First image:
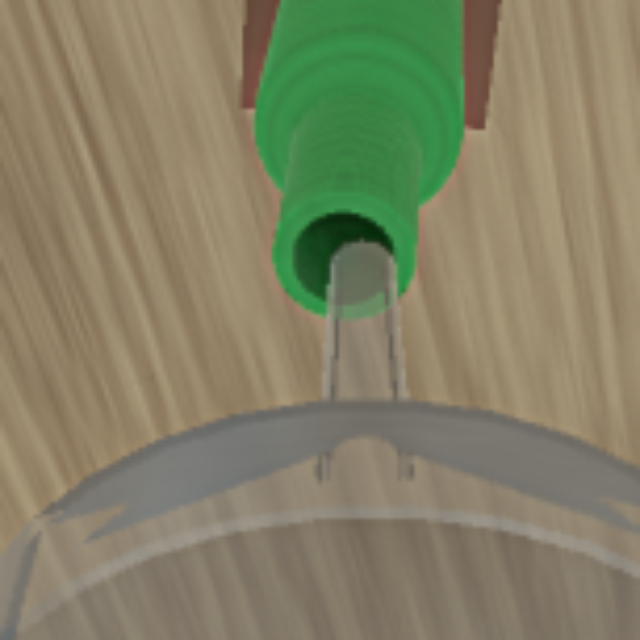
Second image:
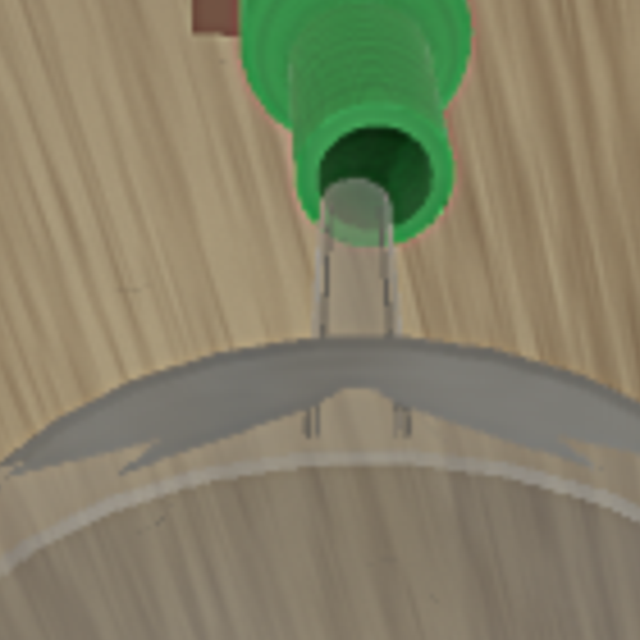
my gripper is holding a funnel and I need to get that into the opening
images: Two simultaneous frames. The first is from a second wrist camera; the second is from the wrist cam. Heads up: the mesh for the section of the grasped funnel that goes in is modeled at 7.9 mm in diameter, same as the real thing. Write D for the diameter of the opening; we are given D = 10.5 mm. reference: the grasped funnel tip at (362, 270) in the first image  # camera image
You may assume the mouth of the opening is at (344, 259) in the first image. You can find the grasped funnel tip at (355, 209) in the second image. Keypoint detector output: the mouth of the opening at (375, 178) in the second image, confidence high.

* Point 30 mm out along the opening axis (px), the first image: (326, 423)
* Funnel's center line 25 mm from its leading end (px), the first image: (364, 407)
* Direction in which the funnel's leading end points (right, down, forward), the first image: [0.00, -0.55, 0.84]
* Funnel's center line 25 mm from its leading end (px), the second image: (356, 358)
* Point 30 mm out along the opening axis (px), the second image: (399, 351)
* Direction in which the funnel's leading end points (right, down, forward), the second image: [0.00, -0.55, 0.84]
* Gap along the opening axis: 4.1 mm
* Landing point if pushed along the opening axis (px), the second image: (352, 189)
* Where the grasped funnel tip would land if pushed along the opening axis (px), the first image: (364, 250)
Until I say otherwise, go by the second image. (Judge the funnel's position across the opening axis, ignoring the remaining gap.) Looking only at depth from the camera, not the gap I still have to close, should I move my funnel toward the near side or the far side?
Toward the near side.
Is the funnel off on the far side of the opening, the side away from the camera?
Yes
